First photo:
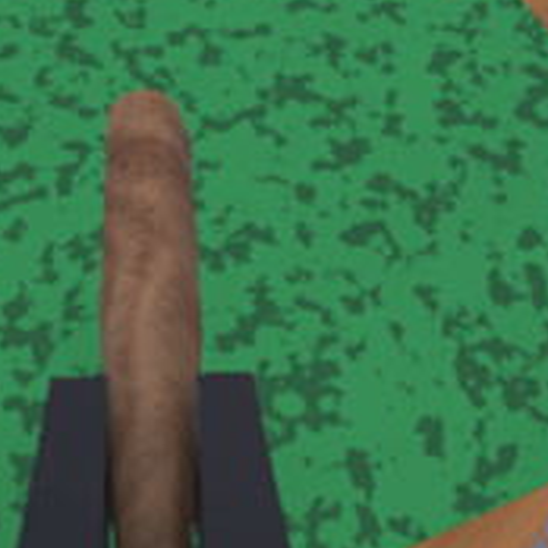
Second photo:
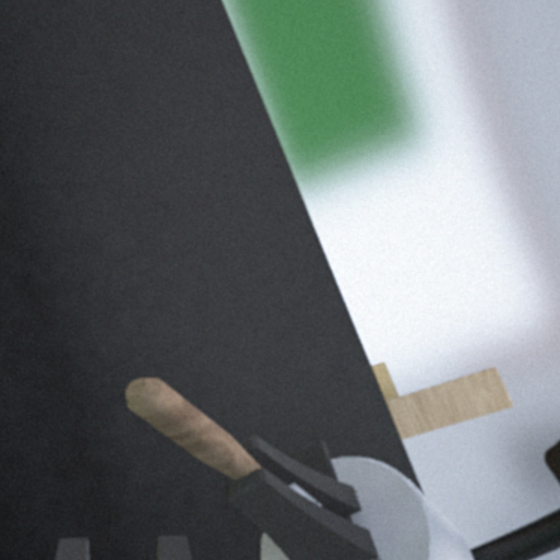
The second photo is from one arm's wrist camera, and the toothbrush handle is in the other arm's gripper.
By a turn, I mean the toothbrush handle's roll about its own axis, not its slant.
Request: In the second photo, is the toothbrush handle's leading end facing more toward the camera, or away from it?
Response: toward
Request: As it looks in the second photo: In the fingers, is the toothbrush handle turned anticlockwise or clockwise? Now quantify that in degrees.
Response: 19 degrees clockwise
